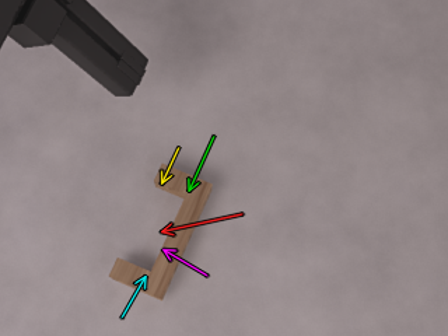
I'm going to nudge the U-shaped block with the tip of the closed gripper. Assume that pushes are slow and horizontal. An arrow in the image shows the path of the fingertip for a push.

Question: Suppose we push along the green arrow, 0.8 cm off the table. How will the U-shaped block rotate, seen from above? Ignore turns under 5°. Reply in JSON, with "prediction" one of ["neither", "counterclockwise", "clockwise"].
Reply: {"prediction": "neither"}
